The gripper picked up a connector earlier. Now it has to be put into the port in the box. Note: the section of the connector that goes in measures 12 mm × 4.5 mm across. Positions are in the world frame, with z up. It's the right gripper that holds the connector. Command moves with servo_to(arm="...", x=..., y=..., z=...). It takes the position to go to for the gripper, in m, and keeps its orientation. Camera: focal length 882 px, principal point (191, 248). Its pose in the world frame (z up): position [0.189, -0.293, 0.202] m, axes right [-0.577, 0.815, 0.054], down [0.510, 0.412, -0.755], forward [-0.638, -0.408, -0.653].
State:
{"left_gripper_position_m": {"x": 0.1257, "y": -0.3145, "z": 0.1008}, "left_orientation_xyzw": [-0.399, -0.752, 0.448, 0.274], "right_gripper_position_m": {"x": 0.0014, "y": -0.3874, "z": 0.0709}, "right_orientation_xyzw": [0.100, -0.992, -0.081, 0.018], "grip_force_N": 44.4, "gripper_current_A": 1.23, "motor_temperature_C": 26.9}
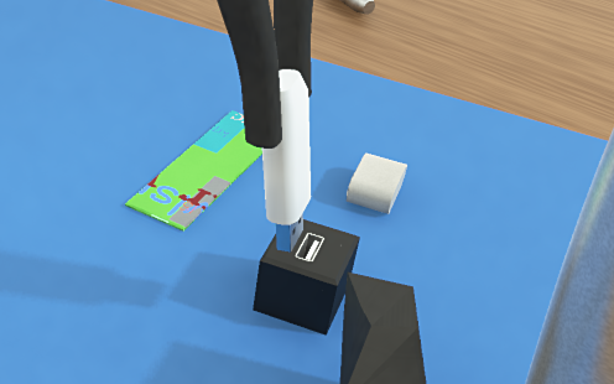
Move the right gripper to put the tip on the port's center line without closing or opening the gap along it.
servo_to(arm="right", x=-0.0080, y=-0.3846, z=0.0709)
